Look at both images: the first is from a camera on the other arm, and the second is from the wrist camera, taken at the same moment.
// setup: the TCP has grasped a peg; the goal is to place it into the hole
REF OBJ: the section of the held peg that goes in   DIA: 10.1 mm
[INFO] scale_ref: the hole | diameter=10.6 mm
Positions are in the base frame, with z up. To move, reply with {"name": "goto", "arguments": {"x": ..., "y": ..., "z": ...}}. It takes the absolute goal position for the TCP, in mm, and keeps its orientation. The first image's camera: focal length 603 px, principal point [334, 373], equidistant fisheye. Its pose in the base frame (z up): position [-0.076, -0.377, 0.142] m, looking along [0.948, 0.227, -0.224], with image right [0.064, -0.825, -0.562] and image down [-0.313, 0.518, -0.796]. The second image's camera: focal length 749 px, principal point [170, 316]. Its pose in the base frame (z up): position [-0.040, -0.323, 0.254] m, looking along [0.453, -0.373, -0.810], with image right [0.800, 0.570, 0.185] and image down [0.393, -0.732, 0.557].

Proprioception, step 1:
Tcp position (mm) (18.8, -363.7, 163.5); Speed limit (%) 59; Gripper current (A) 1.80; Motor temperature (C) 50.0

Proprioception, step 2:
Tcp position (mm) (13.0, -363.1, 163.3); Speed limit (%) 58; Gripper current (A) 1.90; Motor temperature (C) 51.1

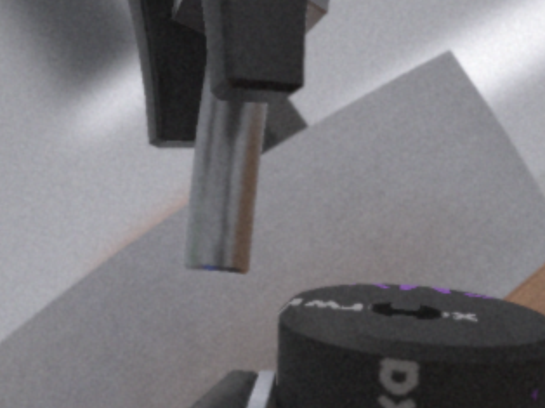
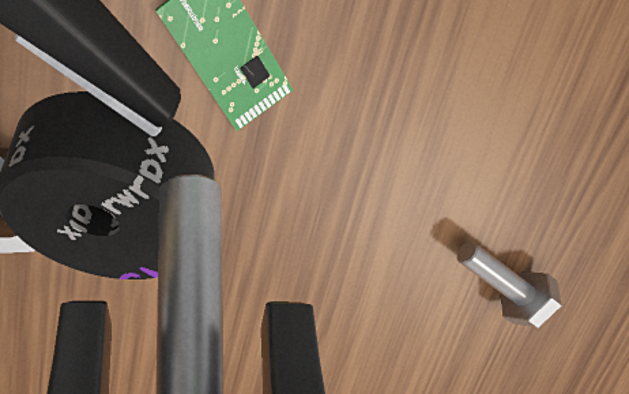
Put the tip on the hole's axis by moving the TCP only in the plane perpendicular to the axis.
{"name": "goto", "arguments": {"x": 9.4, "y": -385.4, "z": 146.2}}
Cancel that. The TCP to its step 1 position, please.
{"name": "goto", "arguments": {"x": 18.8, "y": -363.7, "z": 163.5}}
